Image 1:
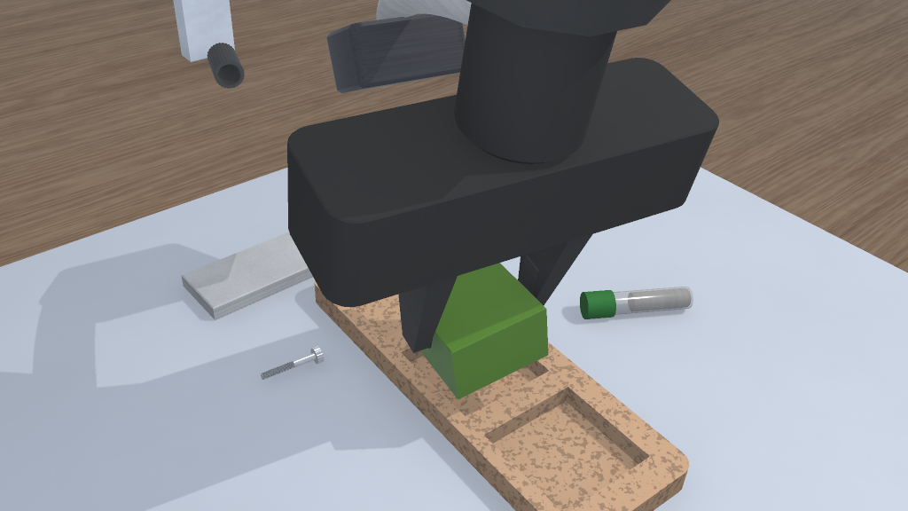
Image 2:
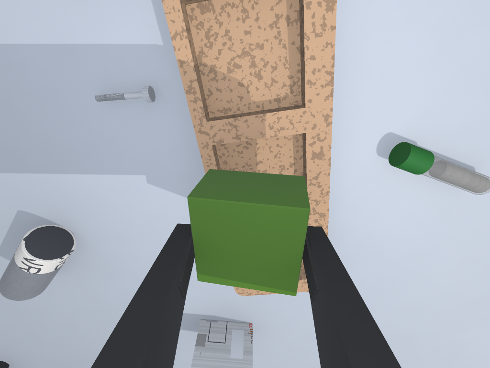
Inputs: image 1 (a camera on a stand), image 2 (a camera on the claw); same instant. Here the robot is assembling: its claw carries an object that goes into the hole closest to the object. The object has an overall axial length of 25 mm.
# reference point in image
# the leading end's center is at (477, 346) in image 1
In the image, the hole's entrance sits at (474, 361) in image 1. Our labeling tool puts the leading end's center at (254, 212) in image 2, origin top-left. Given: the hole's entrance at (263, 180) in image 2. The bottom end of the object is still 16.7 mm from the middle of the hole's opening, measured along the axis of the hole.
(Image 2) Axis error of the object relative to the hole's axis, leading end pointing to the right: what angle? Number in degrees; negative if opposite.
8
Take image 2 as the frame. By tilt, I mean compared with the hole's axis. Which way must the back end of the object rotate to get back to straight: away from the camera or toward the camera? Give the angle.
Away from the camera, 3°
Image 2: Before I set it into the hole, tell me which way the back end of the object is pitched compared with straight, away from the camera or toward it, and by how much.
Toward the camera by 3°
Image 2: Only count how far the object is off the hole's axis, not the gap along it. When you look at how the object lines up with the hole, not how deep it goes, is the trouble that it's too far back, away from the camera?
Yes
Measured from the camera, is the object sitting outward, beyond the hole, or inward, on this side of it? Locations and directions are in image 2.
Outward
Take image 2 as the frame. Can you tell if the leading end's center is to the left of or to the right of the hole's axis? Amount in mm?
left, 5 mm
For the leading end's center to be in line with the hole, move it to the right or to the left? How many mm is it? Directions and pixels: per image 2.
right, 5 mm
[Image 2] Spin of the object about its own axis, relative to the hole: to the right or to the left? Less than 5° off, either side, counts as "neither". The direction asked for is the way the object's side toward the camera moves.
right
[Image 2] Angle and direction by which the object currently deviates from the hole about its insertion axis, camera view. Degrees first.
8° clockwise
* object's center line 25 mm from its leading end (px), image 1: (472, 299)
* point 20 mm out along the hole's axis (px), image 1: (477, 325)
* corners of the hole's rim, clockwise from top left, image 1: (400, 352), (482, 313), (549, 370), (465, 416)
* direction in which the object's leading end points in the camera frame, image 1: [0.10, 0.77, 0.63]
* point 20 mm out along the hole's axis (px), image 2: (265, 202)
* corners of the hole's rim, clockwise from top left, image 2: (211, 145), (305, 132), (307, 211), (228, 219)
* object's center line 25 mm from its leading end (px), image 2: (245, 250)
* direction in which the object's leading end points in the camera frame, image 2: [0.17, -0.43, 0.89]
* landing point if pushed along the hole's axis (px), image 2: (254, 193)
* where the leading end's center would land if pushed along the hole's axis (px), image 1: (474, 376)
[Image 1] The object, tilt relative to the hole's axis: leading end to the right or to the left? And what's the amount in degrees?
right, 8°
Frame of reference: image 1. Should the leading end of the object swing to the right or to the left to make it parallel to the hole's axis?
left
